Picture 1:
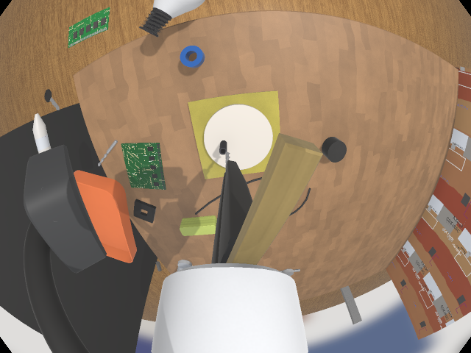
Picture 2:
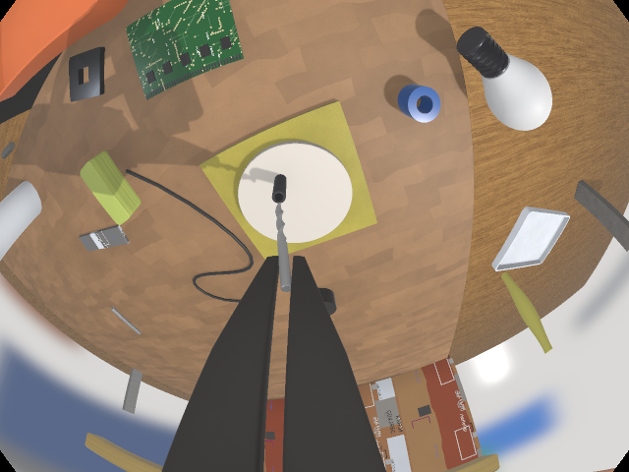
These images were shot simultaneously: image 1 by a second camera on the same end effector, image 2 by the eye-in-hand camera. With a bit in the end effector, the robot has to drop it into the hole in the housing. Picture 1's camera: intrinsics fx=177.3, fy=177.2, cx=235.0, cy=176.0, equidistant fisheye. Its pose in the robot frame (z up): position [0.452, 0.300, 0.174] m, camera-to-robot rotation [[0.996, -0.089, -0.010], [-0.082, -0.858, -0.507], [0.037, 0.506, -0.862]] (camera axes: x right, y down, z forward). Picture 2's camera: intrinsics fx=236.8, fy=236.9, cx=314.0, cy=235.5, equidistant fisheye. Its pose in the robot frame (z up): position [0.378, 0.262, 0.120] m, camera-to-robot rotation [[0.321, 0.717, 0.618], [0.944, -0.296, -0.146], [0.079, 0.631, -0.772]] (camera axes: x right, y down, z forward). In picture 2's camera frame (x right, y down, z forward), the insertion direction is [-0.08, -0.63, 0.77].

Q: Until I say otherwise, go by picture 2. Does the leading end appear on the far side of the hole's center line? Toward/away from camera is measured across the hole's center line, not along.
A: Yes
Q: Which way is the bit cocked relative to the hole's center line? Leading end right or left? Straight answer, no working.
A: Left
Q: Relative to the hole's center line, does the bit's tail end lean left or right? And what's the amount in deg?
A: 5° right
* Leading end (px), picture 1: [227, 152]
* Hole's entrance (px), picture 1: [223, 151]
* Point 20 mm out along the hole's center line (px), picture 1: [222, 159]
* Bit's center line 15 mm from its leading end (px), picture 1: [227, 157]
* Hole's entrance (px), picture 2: [278, 197]
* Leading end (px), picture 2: [279, 205]
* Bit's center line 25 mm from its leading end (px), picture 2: [281, 231]
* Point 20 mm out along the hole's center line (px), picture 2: [277, 216]
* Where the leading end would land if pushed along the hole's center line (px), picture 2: [279, 204]
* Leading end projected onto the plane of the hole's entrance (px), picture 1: [227, 152]
